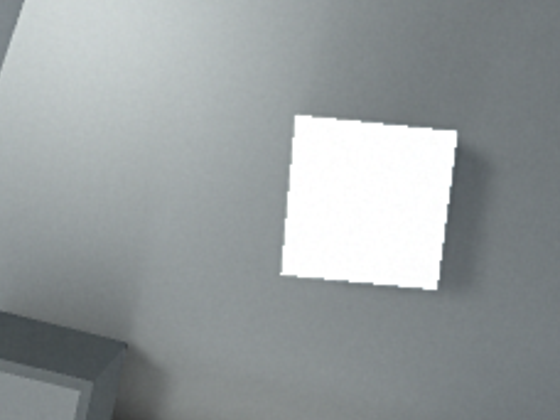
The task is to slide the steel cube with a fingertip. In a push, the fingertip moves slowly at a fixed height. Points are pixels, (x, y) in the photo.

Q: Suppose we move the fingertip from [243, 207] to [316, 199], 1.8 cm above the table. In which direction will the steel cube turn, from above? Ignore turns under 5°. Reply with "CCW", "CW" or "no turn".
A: no turn
